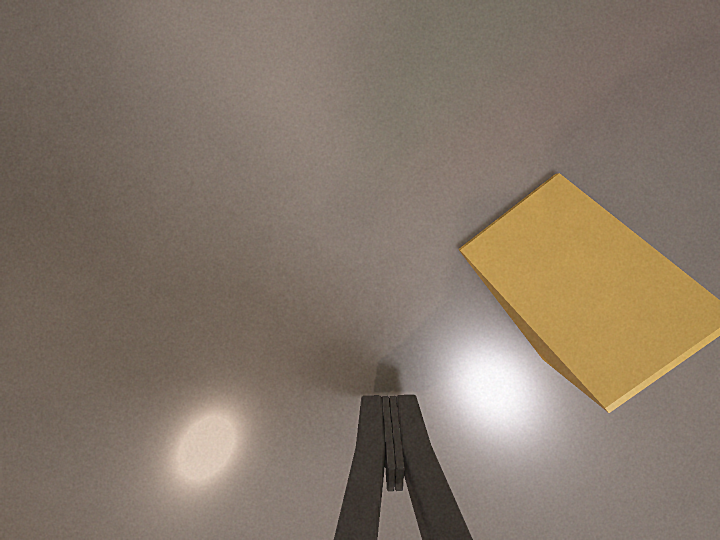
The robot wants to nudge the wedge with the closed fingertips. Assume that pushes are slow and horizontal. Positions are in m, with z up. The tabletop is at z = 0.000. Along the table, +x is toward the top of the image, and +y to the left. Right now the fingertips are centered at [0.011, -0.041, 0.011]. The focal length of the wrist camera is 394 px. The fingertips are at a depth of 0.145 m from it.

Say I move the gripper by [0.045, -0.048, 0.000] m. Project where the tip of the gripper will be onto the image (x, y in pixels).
[527, 286]

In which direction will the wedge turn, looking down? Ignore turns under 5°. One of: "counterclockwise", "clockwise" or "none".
clockwise

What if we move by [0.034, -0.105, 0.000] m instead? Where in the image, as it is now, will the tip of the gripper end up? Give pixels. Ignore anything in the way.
[685, 316]

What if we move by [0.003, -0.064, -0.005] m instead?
[555, 390]

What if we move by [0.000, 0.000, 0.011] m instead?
[391, 422]

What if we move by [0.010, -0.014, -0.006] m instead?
[424, 373]

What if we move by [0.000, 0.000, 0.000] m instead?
[388, 406]
